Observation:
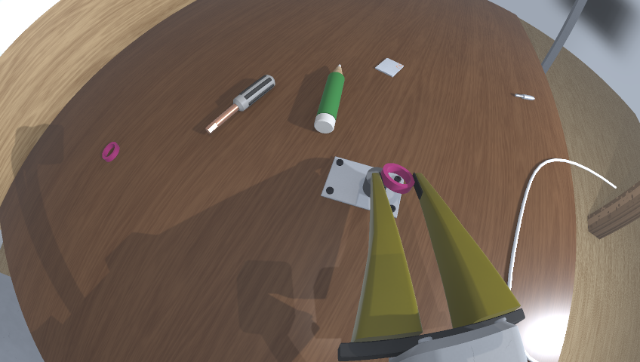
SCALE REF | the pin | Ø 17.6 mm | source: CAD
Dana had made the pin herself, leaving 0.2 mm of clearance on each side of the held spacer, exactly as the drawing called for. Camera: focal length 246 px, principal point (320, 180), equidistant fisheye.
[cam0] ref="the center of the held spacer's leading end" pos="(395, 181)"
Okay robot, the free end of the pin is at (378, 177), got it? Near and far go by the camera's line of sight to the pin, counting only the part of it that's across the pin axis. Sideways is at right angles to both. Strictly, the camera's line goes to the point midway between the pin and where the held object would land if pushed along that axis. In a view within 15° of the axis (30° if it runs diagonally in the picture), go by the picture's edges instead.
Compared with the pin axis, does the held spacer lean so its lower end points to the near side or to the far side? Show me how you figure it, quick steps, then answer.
Lower end at (395, 181)
10 mm back along its center line: (401, 170)
If it were straight, that would be at (399, 174)
The difference has a component of 4.8 px to the far side
At about 1.22 px/mm, that's 4.8 / 1.22 = 3.9 mm
Its tail end leans asin(3.9 / 10) = 23° that way, so its lower end points to the near side
Final answer: near side
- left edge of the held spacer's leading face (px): (380, 173)
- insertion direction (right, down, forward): [0.00, 0.48, 0.88]
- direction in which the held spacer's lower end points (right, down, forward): [-0.25, 0.72, 0.65]
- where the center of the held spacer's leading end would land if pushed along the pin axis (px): (392, 185)
